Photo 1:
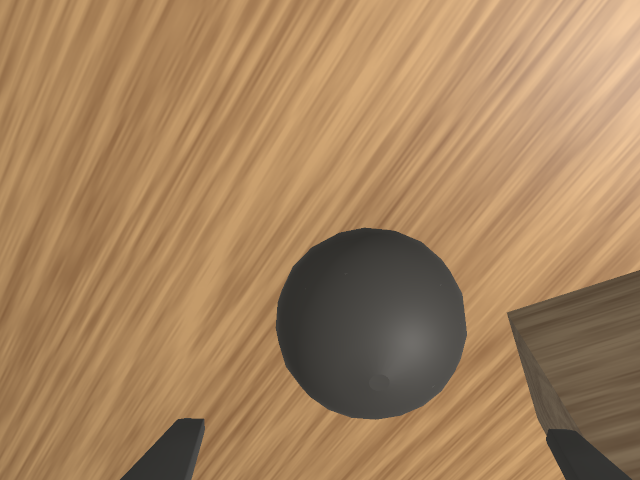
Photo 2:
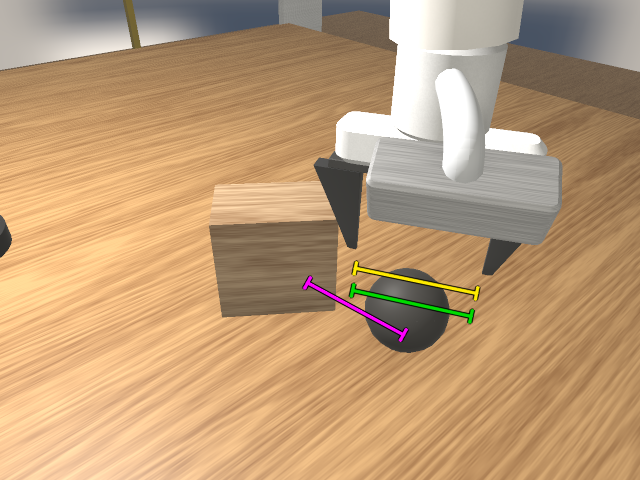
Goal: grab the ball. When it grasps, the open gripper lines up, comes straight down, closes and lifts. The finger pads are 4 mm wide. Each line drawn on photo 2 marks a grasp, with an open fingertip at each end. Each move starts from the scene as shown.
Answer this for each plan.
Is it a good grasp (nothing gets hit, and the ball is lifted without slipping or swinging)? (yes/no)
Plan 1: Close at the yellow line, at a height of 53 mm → no
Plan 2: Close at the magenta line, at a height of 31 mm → no
